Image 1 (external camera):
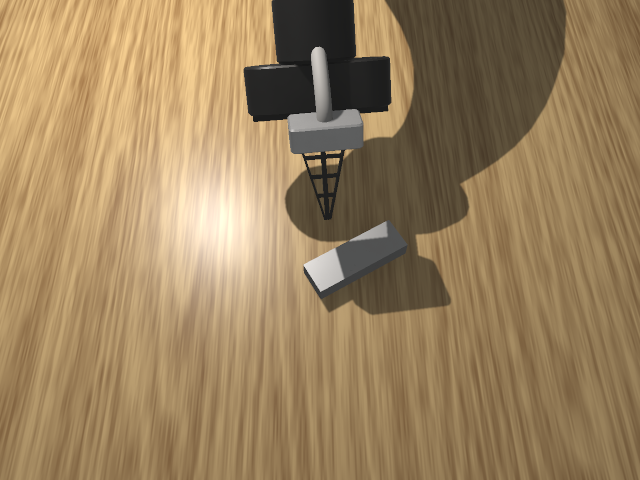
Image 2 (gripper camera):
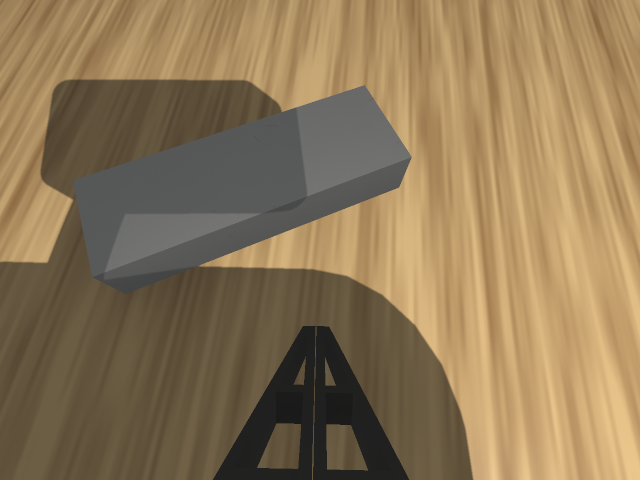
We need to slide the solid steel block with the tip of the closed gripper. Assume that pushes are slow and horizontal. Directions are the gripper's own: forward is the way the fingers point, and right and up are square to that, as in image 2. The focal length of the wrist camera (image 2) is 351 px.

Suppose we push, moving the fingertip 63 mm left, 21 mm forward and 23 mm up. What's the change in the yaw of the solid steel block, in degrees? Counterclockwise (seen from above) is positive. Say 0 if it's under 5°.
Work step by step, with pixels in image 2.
The push goes from (315, 336) to (117, 227).
In image 2, it goes mostly left.
The center of mass is at (251, 184).
The push's line passes below the center of mass.
Pushing left, below the center of mass, turns it clockwise.
Answer: -18

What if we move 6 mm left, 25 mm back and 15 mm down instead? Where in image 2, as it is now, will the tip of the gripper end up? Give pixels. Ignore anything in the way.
(284, 456)

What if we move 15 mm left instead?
(262, 334)
